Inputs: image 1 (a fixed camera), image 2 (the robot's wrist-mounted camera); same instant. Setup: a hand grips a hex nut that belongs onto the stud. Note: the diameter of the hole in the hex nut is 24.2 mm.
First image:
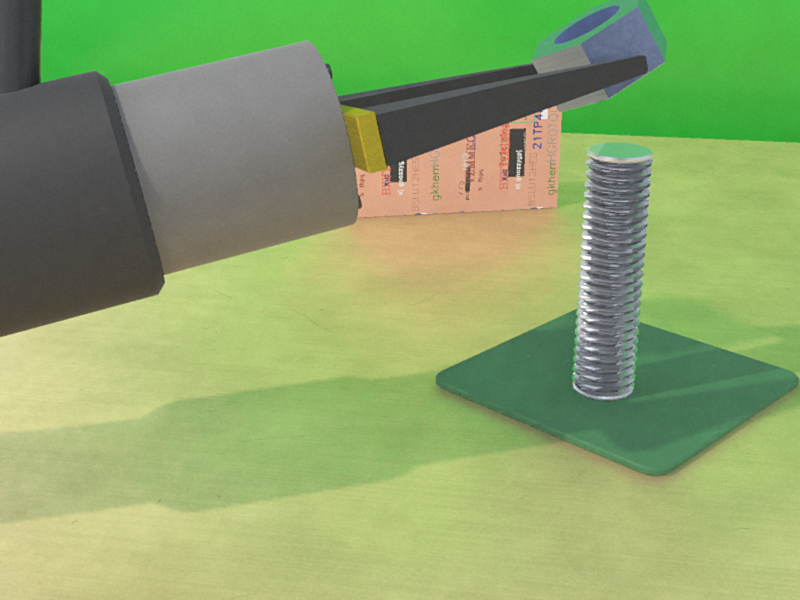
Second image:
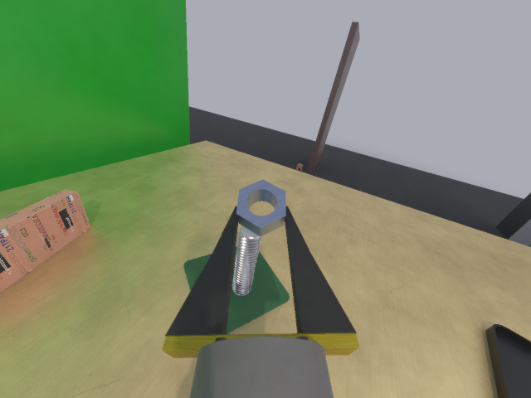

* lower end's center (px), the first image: (613, 77)
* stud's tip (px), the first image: (620, 150)
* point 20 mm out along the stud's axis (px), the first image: (624, 93)
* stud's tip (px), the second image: (251, 229)
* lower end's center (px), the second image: (261, 213)
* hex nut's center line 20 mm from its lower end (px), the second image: (261, 202)
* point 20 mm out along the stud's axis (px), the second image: (254, 213)
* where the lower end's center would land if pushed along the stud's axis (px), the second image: (257, 235)
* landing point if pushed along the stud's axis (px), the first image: (608, 155)

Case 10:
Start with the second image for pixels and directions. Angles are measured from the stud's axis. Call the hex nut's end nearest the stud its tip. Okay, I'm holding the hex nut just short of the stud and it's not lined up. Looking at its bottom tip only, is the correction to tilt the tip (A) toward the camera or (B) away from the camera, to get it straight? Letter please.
A

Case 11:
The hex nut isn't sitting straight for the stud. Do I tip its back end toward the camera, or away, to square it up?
Away

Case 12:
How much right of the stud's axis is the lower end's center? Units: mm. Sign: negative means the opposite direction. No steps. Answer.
6.5

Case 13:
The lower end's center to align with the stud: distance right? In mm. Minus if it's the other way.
-6.5

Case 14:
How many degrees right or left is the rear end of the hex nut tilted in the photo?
6° left.

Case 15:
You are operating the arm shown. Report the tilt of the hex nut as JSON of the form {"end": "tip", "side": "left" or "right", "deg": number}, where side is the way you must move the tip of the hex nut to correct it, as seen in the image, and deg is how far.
{"end": "tip", "side": "left", "deg": 6}

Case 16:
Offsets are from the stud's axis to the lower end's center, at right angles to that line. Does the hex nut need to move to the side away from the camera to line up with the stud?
Yes

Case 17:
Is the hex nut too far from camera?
No

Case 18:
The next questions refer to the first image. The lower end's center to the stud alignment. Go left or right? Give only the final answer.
right

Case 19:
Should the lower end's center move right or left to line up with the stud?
right
